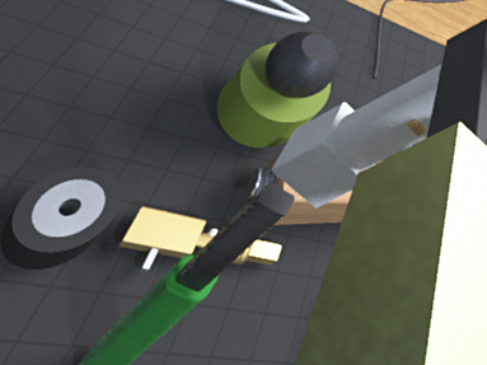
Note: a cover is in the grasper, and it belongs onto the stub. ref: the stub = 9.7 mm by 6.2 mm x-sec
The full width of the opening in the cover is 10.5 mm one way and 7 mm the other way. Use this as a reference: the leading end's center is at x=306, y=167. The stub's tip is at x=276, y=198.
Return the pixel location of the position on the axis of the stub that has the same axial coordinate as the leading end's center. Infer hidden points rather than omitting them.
x=298, y=178
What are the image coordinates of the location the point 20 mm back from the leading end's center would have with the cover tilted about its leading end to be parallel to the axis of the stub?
x=340, y=134
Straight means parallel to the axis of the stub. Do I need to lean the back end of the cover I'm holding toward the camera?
Yes.
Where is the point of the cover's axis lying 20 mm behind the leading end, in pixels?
x=357, y=140
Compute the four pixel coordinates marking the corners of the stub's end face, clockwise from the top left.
x=268, y=181, x=296, y=196, x=285, y=216, x=256, y=201
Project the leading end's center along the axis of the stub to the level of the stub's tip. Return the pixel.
x=284, y=187
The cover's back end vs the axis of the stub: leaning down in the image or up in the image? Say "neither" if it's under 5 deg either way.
down
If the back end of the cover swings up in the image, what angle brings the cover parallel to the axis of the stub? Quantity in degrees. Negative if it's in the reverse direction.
+14
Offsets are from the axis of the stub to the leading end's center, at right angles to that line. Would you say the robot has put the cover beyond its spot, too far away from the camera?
Yes
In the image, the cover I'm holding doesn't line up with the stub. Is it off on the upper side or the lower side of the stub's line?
upper
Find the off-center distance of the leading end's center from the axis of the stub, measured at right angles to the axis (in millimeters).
4
